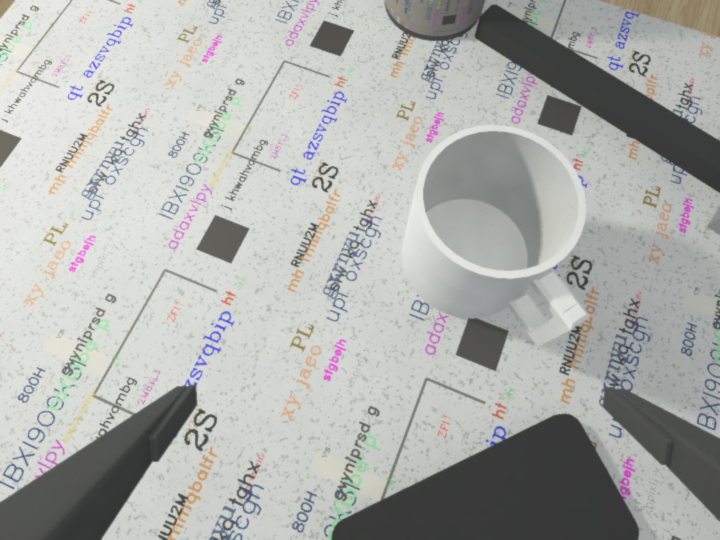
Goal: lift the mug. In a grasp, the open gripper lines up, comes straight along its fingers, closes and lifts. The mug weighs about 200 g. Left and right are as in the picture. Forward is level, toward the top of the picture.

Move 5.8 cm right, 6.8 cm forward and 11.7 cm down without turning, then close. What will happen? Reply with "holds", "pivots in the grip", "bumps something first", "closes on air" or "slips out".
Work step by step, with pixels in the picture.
Open fingertips: (397, 276) and (588, 277)
Their height above the table: 5.3 cm
Way in: clear.
The fingers overlap it by 2.3 cm from their tips.
Width at the pads: 5.7 cm
Once gripped, the pads press on it head-on.
Weight: about 200 g
Center of mass: (484, 243)
The pads can hold that.
Answer: holds

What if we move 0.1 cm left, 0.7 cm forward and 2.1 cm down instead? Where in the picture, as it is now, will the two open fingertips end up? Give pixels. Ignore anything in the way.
(219, 375) and (561, 377)

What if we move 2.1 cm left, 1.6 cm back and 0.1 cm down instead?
(101, 464) and (520, 466)

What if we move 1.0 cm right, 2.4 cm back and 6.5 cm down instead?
(276, 481) and (553, 483)

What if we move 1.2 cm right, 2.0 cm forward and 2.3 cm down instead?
(269, 329) and (596, 331)

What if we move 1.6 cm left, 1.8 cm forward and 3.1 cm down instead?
(183, 342) and (496, 344)

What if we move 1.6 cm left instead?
(129, 394) and (535, 396)

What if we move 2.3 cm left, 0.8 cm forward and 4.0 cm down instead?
(164, 380) and (467, 381)

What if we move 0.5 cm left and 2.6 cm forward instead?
(187, 290) and (566, 292)
